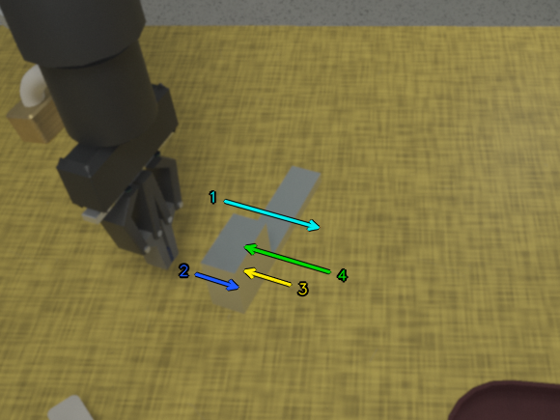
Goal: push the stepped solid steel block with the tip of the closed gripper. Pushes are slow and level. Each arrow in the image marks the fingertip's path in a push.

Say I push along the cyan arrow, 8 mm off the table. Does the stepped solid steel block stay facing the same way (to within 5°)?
No.
